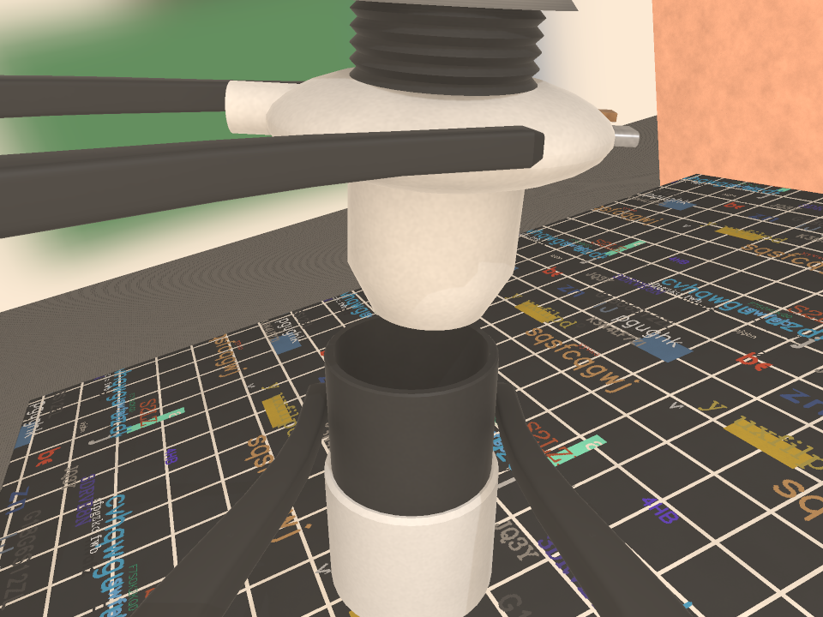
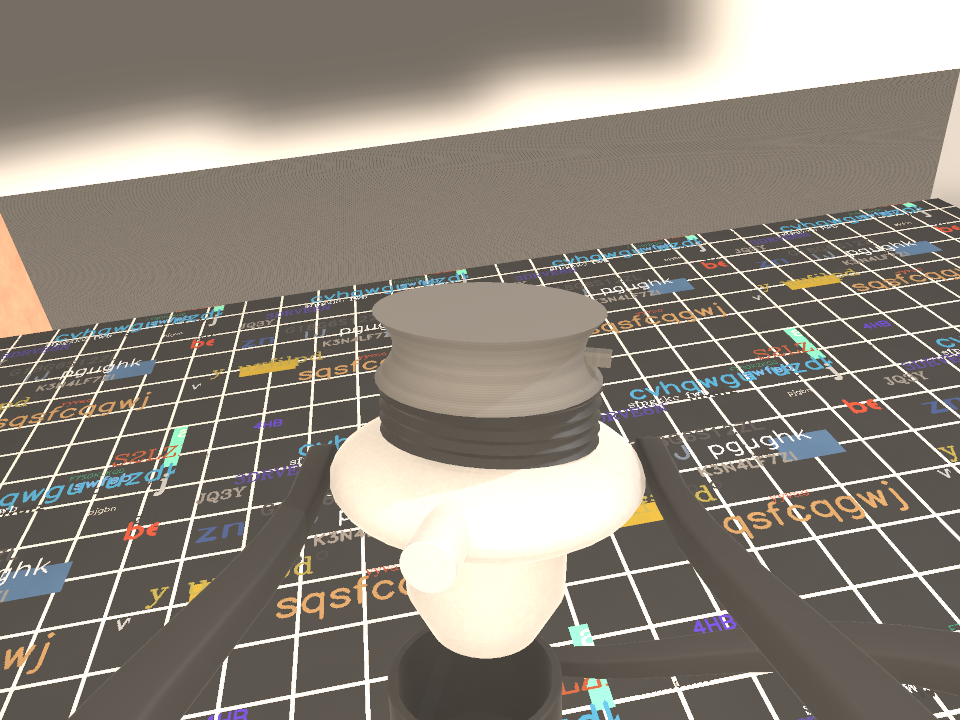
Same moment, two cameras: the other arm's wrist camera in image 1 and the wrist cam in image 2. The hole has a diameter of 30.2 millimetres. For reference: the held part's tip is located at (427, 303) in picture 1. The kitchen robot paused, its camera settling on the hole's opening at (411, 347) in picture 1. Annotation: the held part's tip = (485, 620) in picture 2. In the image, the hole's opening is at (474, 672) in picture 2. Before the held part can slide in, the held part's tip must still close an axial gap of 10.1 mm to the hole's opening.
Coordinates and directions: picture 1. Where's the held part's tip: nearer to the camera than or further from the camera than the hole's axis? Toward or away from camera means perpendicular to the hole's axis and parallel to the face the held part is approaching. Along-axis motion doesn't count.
nearer

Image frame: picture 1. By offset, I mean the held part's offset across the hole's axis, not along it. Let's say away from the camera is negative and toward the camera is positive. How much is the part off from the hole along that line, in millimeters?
+1.5 mm

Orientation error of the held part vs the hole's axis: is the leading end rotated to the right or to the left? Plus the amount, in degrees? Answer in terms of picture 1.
left, 3 degrees

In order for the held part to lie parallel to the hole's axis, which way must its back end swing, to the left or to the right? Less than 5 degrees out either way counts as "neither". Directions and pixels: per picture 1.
neither

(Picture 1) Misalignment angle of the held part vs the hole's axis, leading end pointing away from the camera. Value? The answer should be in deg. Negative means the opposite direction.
1

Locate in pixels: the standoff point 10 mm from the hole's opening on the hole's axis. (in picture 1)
(411, 300)

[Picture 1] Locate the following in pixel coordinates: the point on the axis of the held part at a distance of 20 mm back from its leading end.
(434, 198)

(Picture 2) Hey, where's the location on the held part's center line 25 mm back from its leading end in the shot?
(486, 504)

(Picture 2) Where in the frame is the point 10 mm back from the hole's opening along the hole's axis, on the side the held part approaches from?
(473, 630)

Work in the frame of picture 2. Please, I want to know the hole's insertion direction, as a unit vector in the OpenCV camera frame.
[0.02, 0.93, 0.36]

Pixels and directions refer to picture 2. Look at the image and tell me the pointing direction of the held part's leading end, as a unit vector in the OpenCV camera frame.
[-0.01, 0.95, 0.32]

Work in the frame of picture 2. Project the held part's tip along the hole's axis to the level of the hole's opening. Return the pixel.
(486, 662)

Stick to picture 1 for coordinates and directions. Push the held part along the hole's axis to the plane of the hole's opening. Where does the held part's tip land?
(427, 351)

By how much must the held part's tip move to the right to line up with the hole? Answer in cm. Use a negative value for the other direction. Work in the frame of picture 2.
-0.23

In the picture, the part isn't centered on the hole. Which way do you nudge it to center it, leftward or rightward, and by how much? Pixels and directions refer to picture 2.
Leftward, 2.3 mm

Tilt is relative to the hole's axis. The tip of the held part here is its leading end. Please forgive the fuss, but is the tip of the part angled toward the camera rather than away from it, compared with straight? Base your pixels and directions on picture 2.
Yes

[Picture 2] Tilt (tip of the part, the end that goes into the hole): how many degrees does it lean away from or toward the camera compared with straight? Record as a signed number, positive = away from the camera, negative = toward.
-2°
